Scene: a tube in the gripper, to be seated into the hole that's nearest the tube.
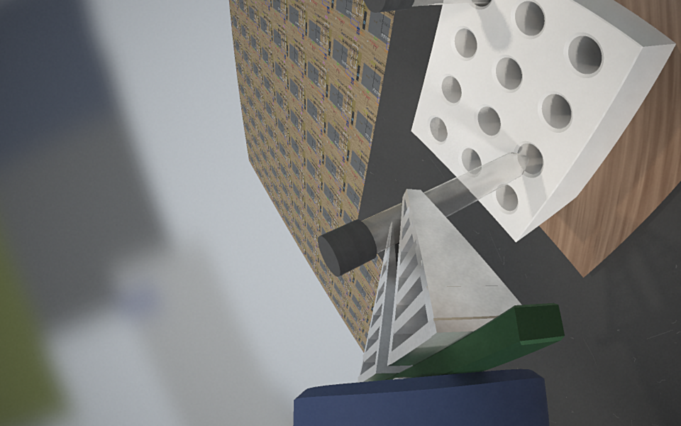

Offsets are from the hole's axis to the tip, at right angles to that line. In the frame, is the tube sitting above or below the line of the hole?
Above

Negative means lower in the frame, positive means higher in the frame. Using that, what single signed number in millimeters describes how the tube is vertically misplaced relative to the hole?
+1 mm

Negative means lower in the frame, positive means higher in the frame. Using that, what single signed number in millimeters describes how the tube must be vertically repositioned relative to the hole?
-1 mm
